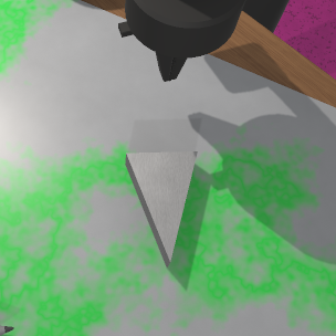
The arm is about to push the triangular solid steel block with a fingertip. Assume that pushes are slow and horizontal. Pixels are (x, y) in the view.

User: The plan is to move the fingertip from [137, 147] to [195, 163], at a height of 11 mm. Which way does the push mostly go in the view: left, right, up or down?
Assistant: right

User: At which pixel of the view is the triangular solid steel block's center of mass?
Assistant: [163, 191]

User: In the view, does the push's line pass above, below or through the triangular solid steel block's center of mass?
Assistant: Above it

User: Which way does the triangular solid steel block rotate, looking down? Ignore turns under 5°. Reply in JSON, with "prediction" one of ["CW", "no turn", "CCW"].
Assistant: {"prediction": "CW"}
